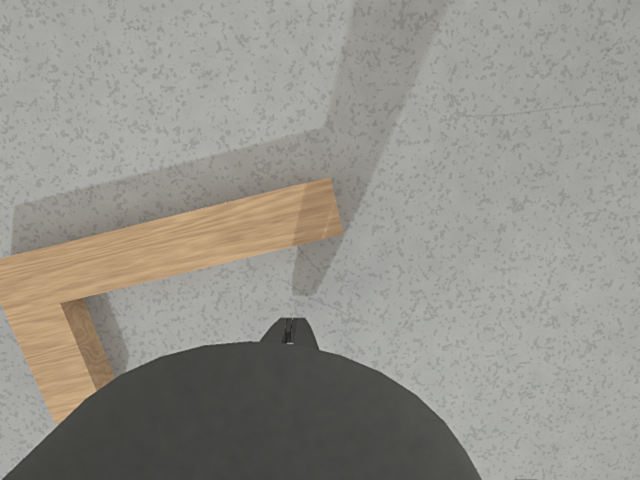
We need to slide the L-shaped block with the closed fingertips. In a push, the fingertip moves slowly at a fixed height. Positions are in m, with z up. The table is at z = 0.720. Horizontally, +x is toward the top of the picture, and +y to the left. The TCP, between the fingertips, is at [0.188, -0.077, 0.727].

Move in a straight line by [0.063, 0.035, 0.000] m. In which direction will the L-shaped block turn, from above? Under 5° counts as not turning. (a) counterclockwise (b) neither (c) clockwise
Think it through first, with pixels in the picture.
The push goes from [292, 322] to [209, 187].
In the picture, it goes mostly up.
The center of mass is at [141, 276].
The push's line passes right of the center of mass.
Pushing up, right of the center of mass, turns it counterclockwise.
Answer: a

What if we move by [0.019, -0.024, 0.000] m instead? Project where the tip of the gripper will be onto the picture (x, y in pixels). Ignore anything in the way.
[344, 283]

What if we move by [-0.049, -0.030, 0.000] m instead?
[354, 414]

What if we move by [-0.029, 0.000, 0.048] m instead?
[285, 463]
